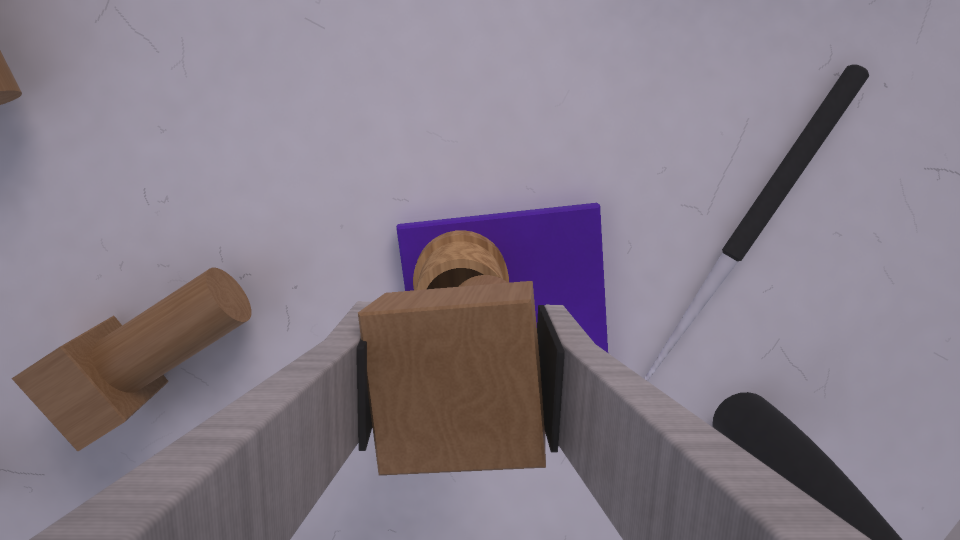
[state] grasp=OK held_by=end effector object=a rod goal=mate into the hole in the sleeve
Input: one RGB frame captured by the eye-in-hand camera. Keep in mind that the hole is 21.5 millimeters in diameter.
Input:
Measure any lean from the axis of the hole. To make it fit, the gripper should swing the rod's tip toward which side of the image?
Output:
Left

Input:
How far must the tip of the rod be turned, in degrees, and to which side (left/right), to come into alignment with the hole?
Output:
7 degrees, left

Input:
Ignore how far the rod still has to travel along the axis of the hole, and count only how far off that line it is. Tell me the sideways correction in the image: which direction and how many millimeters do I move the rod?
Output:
Left, 7 mm

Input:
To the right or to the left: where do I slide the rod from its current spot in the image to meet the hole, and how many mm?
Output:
To the left, 7 mm

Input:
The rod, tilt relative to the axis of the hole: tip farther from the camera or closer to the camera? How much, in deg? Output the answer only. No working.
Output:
farther, 6 deg

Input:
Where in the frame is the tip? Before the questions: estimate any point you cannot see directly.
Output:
[485, 311]

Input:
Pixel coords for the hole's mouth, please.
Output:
[461, 305]

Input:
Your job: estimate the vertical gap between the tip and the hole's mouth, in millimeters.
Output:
6 mm

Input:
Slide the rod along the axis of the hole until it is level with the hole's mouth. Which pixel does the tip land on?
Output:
[484, 304]

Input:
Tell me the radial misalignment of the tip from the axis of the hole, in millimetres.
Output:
7 mm
